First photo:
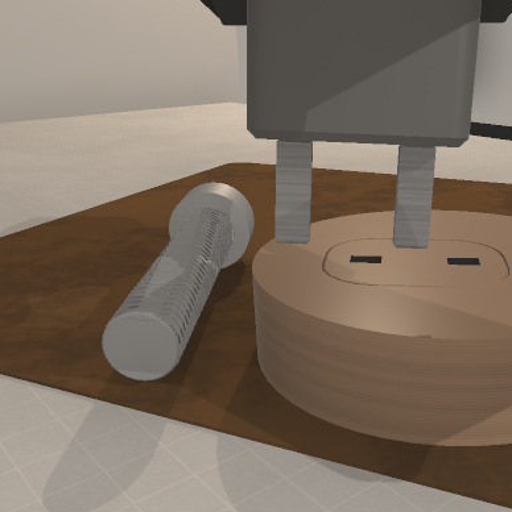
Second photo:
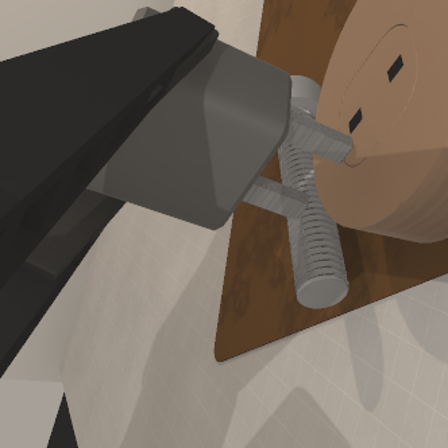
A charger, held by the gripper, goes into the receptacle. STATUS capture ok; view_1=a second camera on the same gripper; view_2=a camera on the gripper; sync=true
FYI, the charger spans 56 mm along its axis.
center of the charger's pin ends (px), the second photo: (324, 180)
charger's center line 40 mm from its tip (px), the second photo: (169, 118)
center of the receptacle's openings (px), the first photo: (414, 260)
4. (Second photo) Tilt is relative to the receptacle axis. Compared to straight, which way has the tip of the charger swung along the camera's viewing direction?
Toward the camera
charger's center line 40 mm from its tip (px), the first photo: (362, 13)
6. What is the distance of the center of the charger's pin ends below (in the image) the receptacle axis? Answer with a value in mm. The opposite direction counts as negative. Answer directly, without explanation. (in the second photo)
+26
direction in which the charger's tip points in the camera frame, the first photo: [-0.04, 0.96, 0.27]
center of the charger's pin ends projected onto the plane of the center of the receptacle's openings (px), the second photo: (363, 189)
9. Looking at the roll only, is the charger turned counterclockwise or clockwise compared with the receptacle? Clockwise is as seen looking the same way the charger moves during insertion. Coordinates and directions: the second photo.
counterclockwise
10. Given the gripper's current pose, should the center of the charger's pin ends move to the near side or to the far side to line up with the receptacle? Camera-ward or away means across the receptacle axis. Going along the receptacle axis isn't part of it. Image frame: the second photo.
far side
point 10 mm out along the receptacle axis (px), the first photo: (416, 217)
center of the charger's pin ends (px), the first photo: (351, 244)
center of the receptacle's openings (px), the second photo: (374, 95)
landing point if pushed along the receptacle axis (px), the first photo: (351, 300)
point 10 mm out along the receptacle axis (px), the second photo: (343, 84)
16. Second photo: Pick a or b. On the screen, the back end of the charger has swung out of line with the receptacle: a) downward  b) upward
b
